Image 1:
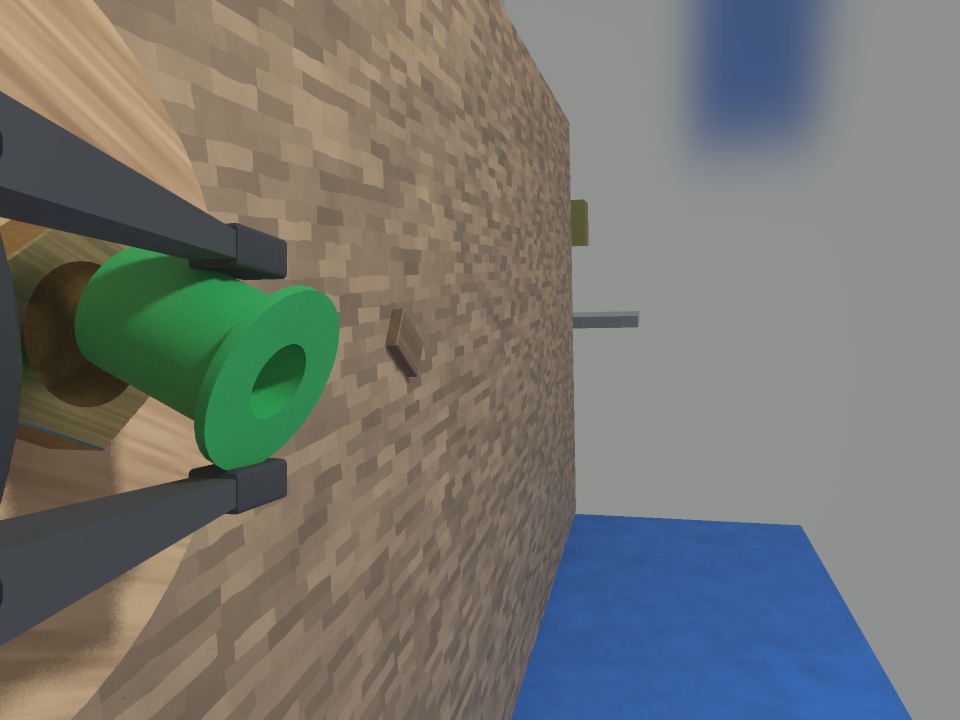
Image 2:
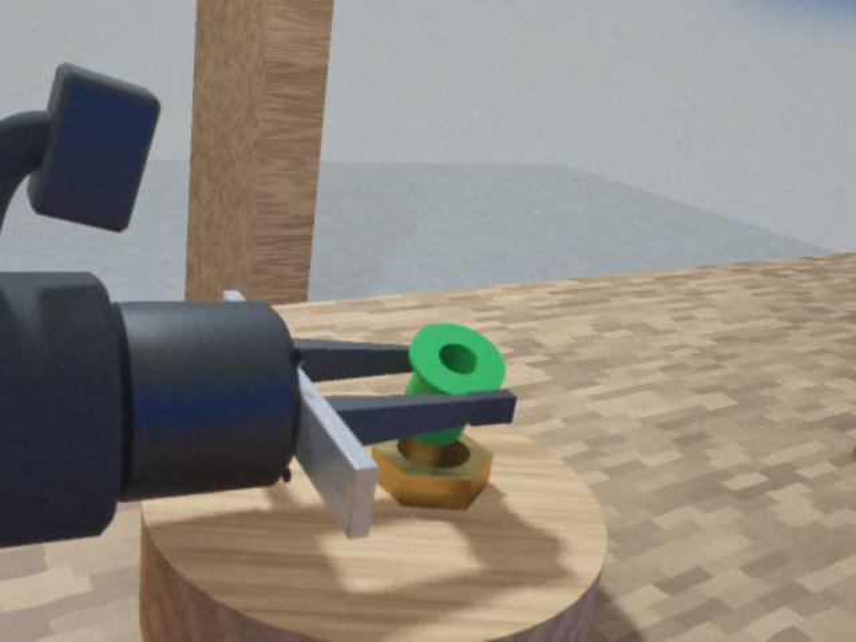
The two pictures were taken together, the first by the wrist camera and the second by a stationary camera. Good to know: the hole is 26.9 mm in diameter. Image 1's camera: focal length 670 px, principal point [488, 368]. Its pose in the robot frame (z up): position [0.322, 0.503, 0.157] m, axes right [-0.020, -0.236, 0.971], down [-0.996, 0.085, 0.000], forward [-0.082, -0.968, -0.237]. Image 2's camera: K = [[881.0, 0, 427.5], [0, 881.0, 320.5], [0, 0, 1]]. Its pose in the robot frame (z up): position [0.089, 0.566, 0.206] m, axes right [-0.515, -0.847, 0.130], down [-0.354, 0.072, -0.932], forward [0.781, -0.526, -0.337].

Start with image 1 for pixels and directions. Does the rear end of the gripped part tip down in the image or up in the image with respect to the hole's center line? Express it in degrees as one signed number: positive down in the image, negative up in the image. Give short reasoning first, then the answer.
Leading end at [137, 307]
30 mm back along its center line: [270, 377]
If it were straight, that would be at [287, 303]
The difference has a component of 73.4 px down in the image
At about 5.89 px/mm, that's 73.4 / 5.89 = 12.5 mm
Its rear end leans asin(12.5 / 30) = 25° that way, so its leading end points up in the image
So: 25
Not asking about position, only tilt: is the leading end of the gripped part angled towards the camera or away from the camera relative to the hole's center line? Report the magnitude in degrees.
4° away
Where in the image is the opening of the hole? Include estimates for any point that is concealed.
[90, 334]
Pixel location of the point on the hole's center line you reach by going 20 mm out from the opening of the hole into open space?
[183, 333]
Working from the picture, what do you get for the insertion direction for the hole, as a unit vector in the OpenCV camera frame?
[-0.97, 0.00, 0.24]
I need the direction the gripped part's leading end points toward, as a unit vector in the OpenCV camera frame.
[-0.88, -0.42, 0.23]
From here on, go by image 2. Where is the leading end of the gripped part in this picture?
[431, 417]
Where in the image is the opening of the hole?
[433, 449]
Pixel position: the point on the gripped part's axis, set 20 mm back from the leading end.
[448, 381]
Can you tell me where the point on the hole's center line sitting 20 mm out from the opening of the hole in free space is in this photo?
[441, 399]
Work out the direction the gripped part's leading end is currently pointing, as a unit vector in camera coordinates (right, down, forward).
[-0.29, 0.70, 0.66]
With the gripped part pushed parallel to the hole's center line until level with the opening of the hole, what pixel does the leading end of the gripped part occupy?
[427, 443]
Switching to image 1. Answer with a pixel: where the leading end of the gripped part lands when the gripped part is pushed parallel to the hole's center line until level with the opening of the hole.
[90, 308]
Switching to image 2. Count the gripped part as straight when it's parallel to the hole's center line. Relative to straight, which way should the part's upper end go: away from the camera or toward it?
Its upper end should go away from the camera.
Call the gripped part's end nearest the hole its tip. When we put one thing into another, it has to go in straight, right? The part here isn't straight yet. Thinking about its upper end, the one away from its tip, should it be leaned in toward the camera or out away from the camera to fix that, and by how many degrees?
Out away from the camera, 22 degrees.
